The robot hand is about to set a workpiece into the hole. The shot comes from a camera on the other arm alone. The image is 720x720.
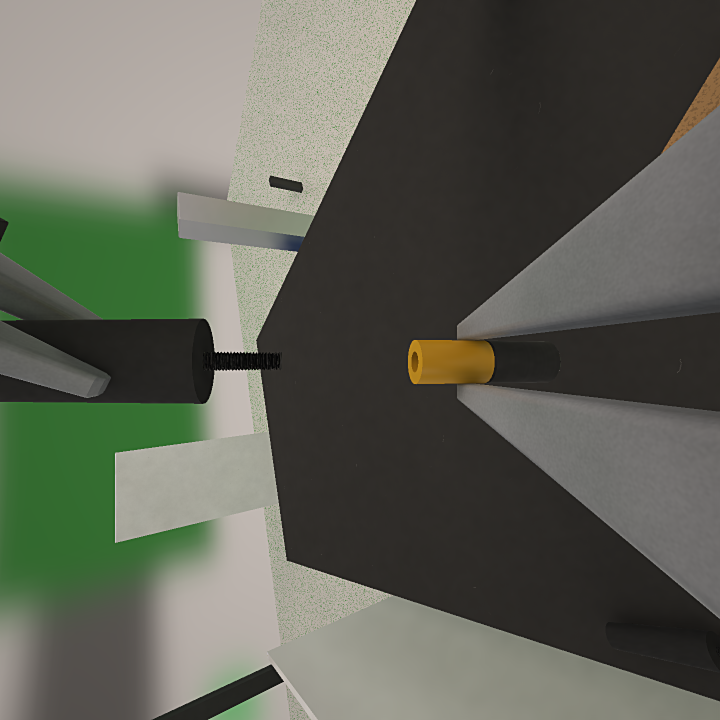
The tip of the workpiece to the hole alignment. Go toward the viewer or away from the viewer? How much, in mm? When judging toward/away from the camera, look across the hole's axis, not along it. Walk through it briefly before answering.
Tip at (281, 361), hole at (414, 361)
Gap along the axis ≈ 42.7 mm
Pushed straight in, it lands at (411, 361)
Its miss has a component of 3.1 px away from the viewer
Scale that way ≈ 0.98 px/mm
Offset = 3.1 / 0.98 = 3.2 mm
Answer: Toward, 3.2 mm

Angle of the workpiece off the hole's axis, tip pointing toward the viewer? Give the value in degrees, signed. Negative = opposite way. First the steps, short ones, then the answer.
Tip at (281, 361)
50 mm back along its center line: (107, 361)
If it were straight, that would be at (107, 361)
The difference has a component of 0.0 px toward the viewer
At about 1.85 px/mm, that's 0.0 / 1.85 = 0.0 mm
Its back end leans asin(0.0 / 50) = 0° that way
Answer: 0
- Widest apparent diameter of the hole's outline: 21 px
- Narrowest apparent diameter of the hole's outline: 7 px
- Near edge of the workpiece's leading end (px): (281, 361)
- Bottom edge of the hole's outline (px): (414, 372)
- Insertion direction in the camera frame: [0.99, 0.00, 0.16]
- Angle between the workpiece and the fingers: 29°
